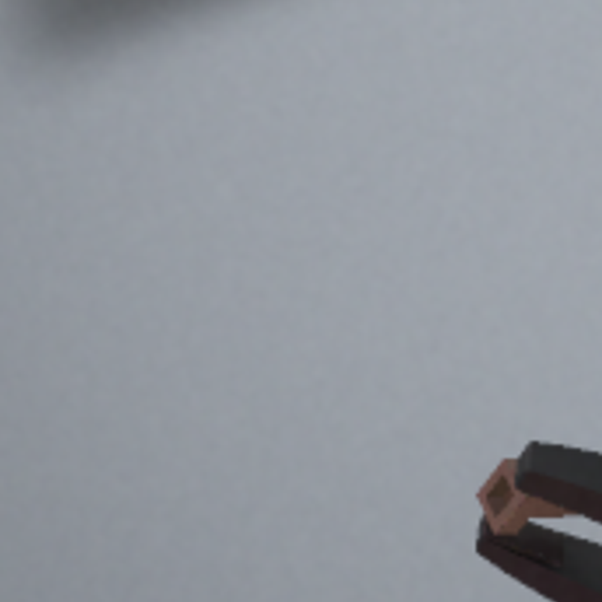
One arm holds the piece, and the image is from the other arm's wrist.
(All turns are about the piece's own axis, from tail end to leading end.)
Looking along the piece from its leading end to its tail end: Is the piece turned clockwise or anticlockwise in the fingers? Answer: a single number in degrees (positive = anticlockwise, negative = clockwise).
-5.7
